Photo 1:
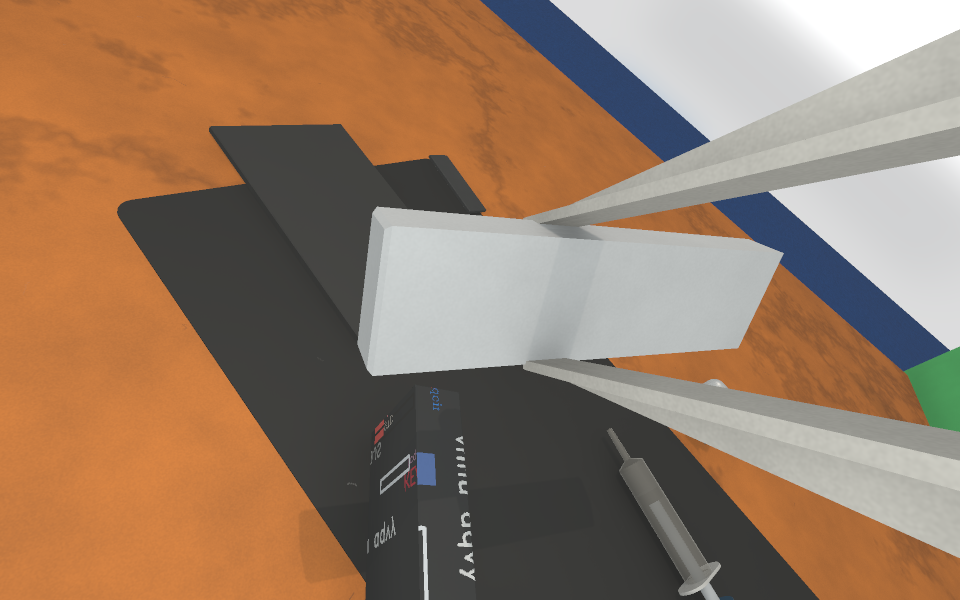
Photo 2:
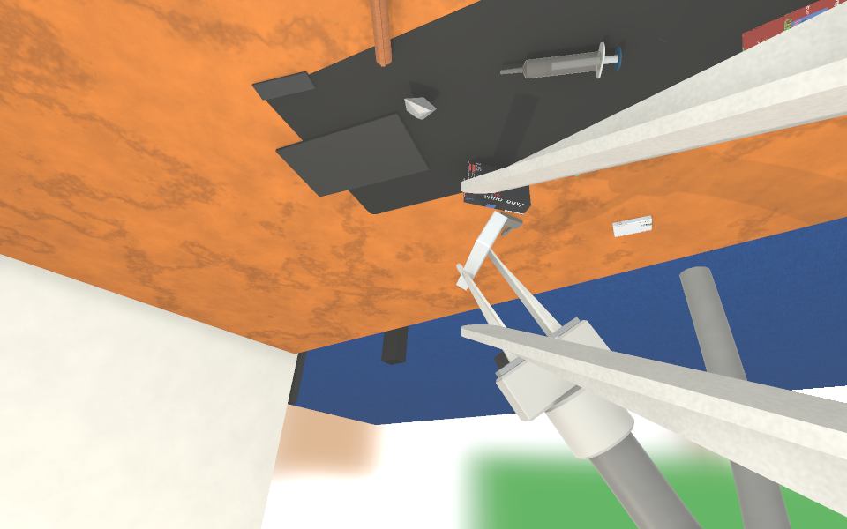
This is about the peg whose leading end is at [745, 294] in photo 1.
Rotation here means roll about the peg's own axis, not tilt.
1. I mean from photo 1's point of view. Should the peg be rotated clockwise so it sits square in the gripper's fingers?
no
